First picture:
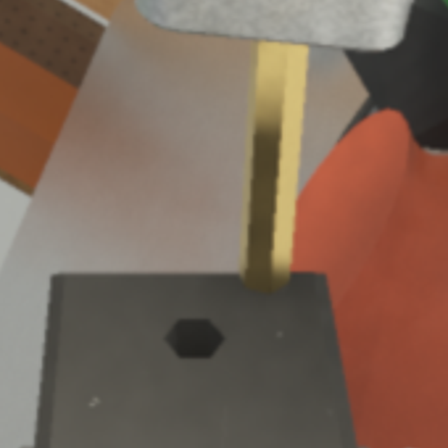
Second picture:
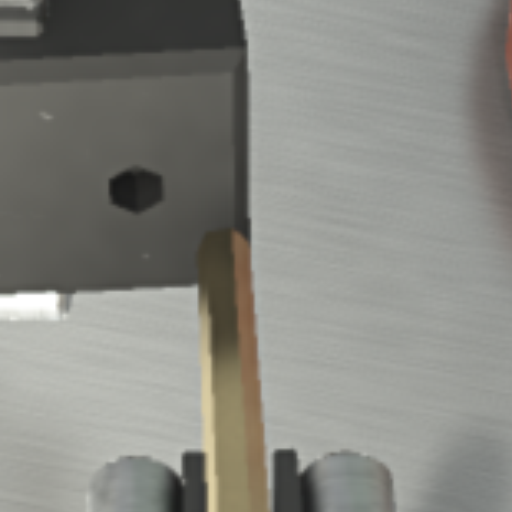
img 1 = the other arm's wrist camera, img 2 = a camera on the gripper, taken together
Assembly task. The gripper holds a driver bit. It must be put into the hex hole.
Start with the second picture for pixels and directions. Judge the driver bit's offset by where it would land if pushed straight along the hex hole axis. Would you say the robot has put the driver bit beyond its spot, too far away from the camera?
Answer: Yes
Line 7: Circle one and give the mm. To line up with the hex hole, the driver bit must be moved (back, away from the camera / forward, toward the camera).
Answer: Forward, toward the camera, 7 mm
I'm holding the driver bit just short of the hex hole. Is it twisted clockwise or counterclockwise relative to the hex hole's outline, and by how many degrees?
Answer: Clockwise, 20 degrees.
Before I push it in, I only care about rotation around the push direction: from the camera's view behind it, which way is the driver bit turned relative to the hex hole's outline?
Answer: Clockwise
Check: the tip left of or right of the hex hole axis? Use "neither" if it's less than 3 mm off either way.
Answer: right
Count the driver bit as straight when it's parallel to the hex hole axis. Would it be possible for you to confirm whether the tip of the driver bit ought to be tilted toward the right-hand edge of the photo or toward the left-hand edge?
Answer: It ought to be tilted toward the left-hand edge.
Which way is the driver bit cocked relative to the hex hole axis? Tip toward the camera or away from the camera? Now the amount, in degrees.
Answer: 1° toward
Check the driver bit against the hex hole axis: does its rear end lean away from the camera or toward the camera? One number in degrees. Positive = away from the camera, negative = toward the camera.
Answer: 1
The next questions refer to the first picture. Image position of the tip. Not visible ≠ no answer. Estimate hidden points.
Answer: (263, 278)
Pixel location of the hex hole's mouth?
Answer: (194, 338)
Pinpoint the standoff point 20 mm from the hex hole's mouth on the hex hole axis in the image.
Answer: (195, 151)
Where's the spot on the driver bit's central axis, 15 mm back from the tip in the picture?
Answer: (272, 149)
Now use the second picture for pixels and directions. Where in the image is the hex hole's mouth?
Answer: (136, 189)
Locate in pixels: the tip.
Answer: (223, 245)
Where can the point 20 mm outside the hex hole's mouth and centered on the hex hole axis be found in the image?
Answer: (145, 353)
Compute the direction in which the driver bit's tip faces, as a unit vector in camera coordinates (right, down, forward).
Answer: [0.01, -0.50, 0.86]
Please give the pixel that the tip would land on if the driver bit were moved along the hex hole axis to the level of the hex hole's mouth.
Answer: (222, 243)
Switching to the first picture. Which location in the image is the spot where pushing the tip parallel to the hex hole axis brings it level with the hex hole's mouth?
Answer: (263, 280)
